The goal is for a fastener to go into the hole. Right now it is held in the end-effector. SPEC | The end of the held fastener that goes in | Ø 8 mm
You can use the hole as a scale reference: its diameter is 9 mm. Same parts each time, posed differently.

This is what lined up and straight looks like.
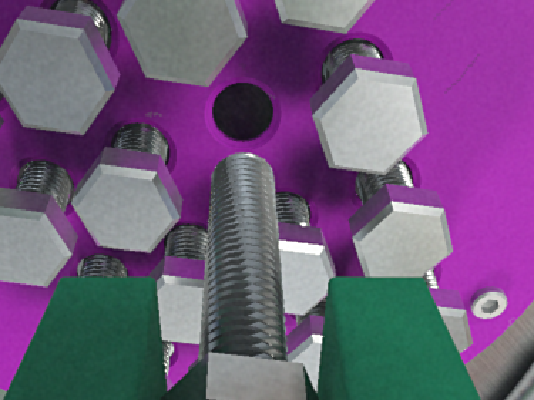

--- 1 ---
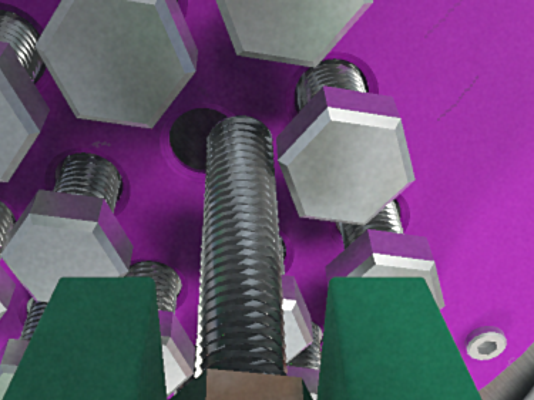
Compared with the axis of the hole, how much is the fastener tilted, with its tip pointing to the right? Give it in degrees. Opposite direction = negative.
-1
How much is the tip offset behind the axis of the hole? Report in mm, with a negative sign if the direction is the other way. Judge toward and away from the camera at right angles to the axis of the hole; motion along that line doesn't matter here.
-3
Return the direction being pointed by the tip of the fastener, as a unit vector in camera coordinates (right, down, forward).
[-0.01, -0.77, 0.64]

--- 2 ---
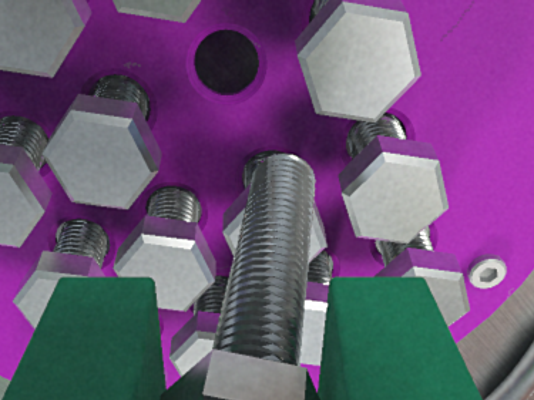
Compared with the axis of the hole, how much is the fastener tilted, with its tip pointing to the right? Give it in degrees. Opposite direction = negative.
7
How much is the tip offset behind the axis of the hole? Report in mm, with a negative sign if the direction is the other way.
8
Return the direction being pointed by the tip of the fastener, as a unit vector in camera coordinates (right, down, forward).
[0.12, -0.66, 0.74]

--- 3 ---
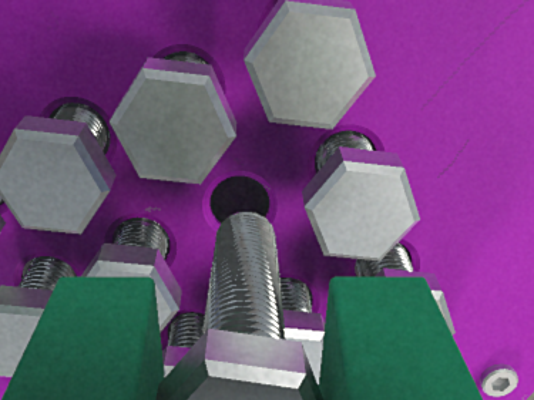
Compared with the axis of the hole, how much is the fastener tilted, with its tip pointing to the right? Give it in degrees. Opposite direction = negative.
0
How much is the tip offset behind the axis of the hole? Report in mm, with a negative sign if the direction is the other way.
-1
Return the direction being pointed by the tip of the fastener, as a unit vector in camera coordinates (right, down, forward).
[0.01, -0.47, 0.88]
